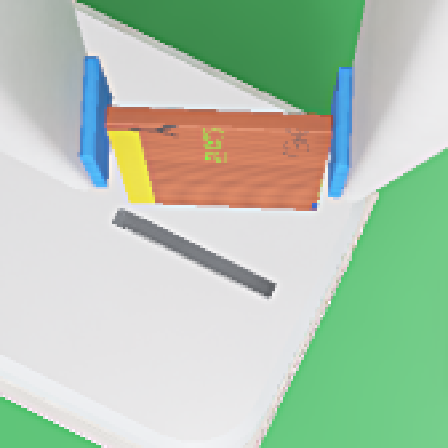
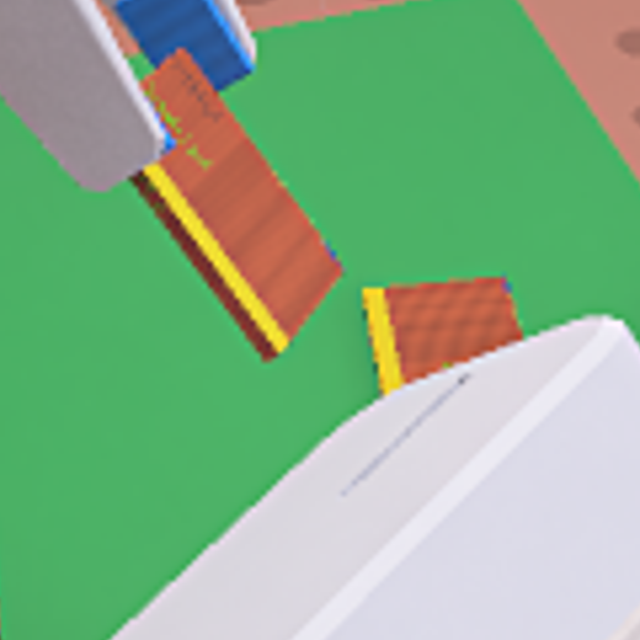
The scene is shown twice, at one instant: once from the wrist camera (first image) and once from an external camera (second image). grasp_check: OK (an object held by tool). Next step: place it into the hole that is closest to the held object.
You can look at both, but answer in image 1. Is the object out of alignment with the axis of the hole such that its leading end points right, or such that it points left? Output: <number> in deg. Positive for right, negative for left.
1
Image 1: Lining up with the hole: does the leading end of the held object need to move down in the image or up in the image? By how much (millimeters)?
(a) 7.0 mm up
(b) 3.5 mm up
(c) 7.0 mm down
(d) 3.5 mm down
d
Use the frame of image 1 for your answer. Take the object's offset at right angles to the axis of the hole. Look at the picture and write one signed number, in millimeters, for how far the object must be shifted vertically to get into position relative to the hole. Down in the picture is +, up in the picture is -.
+3.5 mm
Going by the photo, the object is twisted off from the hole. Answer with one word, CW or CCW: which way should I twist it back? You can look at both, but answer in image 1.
CW
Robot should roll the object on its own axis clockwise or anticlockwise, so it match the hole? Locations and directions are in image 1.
clockwise
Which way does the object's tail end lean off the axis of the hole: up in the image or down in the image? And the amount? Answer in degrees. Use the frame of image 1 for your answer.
1 deg up
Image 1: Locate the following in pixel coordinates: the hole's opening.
[194, 253]
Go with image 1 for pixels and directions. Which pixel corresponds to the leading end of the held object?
[223, 199]
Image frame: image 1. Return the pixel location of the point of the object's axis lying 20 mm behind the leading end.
[221, 152]
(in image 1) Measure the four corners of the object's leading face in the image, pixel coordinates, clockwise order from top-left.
[130, 187], [317, 195], [317, 211], [129, 203]
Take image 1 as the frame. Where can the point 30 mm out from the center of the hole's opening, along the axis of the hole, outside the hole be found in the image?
[190, 200]
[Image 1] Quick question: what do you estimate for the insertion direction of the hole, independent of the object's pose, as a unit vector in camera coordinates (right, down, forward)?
[-0.02, 0.13, 0.99]
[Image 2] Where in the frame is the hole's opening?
[405, 434]
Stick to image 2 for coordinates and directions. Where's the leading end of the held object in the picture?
[307, 315]
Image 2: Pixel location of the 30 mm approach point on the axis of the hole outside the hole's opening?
[252, 215]
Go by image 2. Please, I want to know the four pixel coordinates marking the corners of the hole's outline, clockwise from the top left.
[333, 499], [460, 377], [474, 372], [346, 495]
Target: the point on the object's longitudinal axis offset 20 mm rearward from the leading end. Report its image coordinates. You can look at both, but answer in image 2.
[202, 172]
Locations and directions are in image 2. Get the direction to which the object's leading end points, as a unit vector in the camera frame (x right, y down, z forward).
[0.59, 0.78, 0.18]
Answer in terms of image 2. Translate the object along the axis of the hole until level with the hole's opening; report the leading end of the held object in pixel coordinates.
[389, 433]
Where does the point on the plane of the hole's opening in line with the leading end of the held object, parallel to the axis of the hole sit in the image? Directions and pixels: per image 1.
[223, 229]
